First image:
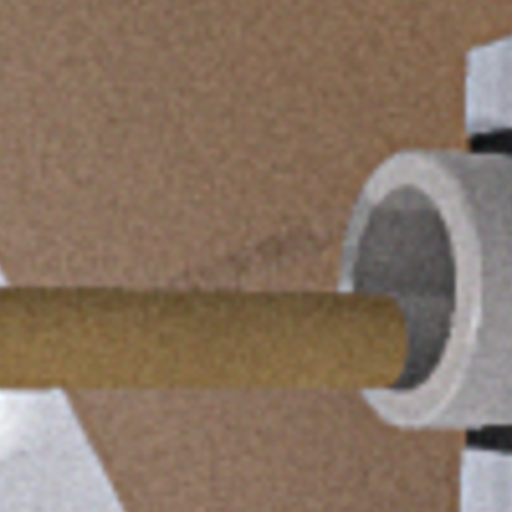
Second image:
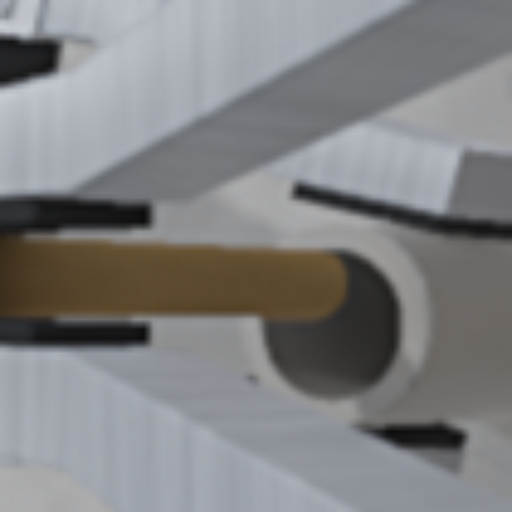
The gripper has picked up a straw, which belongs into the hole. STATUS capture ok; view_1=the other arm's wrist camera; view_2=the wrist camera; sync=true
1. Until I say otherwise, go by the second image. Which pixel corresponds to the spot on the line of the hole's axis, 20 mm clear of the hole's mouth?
(211, 324)

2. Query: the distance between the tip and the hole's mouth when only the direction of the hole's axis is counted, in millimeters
2.4

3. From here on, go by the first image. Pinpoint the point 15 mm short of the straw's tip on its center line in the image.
(215, 339)

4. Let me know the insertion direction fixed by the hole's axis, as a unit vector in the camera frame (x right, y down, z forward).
[0.93, 0.01, 0.38]

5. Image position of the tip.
(382, 341)

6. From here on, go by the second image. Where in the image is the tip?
(314, 284)

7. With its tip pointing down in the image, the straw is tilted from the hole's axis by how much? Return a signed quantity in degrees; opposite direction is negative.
0.0

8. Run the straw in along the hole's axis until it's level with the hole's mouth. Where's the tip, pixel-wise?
(328, 284)

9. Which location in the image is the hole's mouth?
(329, 324)

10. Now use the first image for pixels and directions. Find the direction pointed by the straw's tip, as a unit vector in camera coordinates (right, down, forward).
[0.92, 0.02, 0.38]

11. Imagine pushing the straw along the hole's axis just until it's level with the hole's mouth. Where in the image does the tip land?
(408, 341)

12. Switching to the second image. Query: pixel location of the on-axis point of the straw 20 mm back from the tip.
(194, 280)

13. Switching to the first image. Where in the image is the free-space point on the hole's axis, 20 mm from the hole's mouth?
(179, 284)

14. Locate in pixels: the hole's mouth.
(400, 288)

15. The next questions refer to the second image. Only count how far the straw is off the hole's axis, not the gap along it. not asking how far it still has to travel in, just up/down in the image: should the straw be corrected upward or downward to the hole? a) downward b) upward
a

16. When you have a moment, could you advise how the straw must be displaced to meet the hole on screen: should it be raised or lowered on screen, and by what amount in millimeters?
Lowered, 4.6 mm

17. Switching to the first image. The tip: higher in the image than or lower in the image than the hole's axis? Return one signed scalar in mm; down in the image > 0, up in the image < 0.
4.4

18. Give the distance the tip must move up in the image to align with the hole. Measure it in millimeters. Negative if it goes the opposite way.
4.4
